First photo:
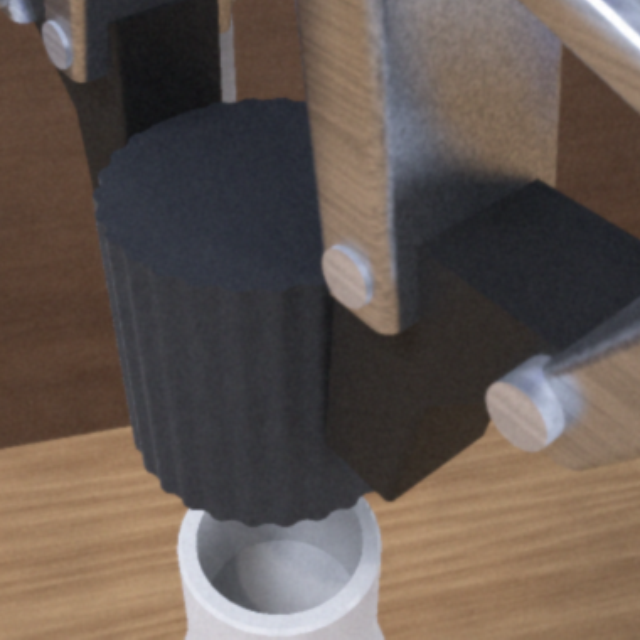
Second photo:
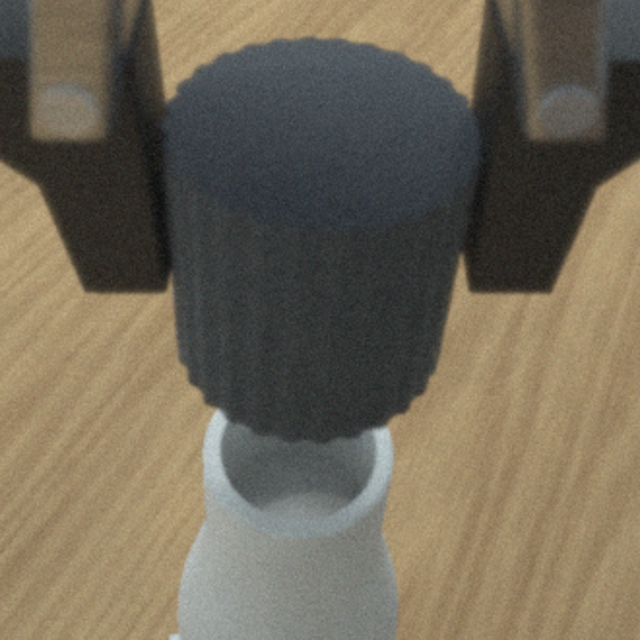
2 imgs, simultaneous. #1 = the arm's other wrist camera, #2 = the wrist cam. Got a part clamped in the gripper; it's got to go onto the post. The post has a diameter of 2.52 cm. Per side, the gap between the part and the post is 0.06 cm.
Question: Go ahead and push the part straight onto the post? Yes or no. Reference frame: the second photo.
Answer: Yes. It's lined up and straight, so push it straight on.
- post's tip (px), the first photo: (279, 537)
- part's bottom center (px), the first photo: (271, 408)
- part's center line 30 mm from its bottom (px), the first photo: (262, 182)
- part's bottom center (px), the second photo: (308, 330)
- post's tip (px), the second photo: (298, 446)
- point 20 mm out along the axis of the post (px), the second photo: (305, 348)
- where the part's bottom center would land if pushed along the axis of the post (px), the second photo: (300, 446)
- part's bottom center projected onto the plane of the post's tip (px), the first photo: (277, 536)
